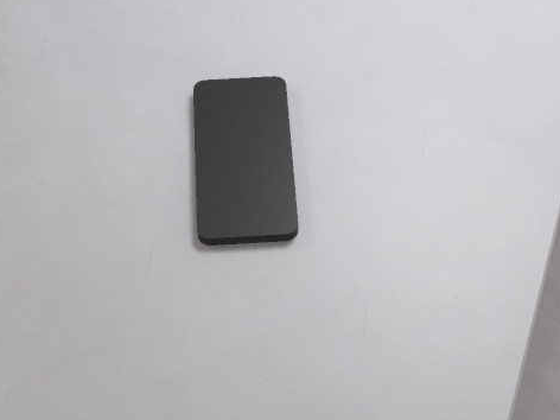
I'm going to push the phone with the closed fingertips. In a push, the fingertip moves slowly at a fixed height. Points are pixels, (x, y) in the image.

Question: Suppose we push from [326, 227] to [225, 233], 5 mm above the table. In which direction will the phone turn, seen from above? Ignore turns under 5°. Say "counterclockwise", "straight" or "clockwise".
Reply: clockwise
